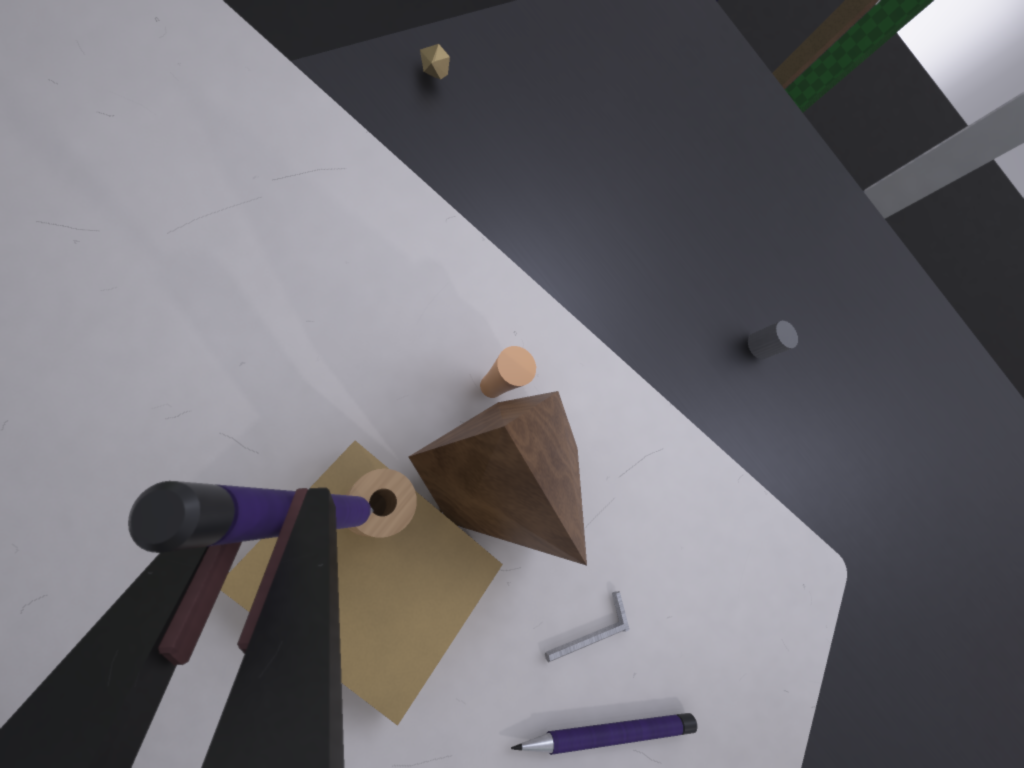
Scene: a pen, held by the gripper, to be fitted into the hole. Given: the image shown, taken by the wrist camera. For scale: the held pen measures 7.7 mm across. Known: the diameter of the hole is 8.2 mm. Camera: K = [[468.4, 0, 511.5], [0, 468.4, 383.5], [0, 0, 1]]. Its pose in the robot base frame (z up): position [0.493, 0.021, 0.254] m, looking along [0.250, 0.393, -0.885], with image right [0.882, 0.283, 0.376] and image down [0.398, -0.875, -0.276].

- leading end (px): (372, 510)
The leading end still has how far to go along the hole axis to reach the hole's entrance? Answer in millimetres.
Can't tell exactly from nearly end-on: roughly 0 to 9 mm. A side view would help.
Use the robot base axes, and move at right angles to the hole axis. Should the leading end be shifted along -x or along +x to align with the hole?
+x
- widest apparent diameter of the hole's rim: 29 px
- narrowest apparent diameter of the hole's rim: 27 px
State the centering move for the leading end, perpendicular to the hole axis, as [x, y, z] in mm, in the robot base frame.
[2.0, 3.3, 0.0]
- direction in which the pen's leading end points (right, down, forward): [-0.03, 0.26, 0.97]
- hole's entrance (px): (383, 502)
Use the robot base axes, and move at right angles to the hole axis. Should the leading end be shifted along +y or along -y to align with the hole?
+y
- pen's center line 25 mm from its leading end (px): (345, 511)
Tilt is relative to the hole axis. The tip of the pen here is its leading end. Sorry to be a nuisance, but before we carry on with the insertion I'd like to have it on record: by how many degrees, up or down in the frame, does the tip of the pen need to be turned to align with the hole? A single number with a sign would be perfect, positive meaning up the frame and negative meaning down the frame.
-3°
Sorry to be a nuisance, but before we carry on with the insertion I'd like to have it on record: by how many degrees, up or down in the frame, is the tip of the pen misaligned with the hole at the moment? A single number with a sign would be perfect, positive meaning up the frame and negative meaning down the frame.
+3°
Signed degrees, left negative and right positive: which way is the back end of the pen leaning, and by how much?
-20°
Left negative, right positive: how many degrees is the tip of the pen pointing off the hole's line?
20°
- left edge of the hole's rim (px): (369, 502)
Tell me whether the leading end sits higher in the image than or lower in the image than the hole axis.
lower
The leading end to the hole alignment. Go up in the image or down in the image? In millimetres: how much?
2.5 mm up
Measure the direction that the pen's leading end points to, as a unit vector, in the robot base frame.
[0.32, 0.15, -0.94]
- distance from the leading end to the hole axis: 3.9 mm
